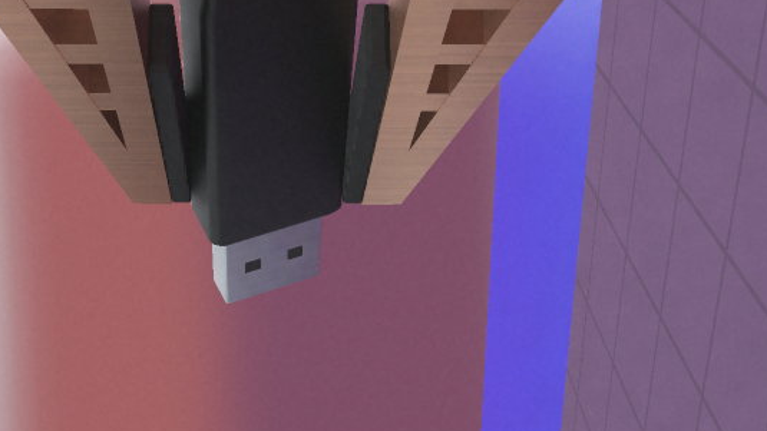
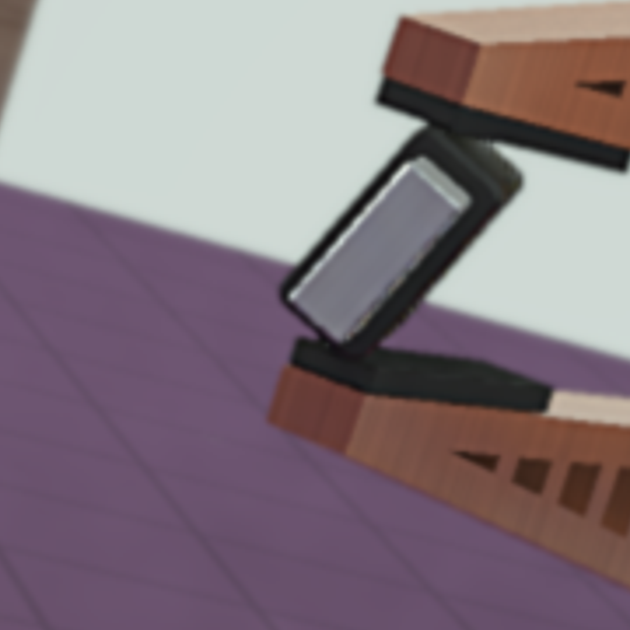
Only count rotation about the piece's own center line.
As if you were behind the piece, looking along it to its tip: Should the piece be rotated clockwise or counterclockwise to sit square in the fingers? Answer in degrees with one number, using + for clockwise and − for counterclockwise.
+23

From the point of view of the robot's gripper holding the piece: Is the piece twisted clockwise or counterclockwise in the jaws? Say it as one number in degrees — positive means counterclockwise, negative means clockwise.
+23

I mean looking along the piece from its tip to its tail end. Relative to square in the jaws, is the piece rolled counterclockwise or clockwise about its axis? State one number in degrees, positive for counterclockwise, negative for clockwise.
-23

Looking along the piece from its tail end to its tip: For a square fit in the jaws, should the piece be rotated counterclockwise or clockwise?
Clockwise
